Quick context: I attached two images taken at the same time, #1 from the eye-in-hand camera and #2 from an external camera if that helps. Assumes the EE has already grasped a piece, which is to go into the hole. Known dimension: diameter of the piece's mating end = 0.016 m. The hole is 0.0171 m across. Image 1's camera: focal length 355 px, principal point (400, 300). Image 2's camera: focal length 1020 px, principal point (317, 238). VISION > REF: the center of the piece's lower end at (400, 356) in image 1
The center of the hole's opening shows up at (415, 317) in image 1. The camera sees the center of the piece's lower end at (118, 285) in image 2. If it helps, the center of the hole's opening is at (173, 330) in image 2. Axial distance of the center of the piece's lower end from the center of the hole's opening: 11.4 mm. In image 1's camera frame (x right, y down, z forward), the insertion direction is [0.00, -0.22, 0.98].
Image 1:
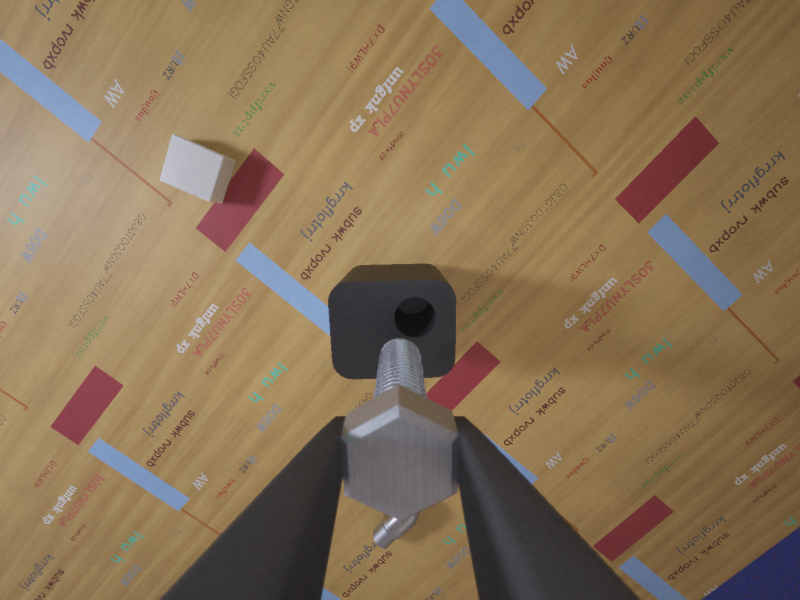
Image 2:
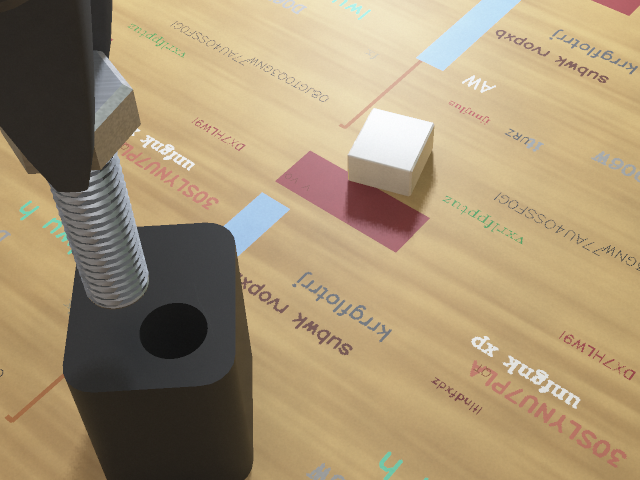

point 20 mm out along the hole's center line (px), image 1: (417, 332)
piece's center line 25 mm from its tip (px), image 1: (400, 386)
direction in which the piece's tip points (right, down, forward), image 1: [0.00, -0.22, 0.98]
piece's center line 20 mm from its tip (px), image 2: (102, 232)
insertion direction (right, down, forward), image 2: [0.03, 0.65, 0.76]
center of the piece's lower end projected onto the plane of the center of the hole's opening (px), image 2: (126, 312)
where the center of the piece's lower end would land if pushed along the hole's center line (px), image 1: (400, 346)
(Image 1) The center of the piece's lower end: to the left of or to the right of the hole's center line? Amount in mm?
7.0 mm left
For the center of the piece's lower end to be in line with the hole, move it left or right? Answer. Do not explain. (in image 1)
right
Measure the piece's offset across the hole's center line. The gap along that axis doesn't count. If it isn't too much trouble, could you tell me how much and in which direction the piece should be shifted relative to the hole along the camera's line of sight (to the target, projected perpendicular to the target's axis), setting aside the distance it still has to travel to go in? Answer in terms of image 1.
12.0 mm toward the camera
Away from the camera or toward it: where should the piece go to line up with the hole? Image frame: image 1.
Toward it
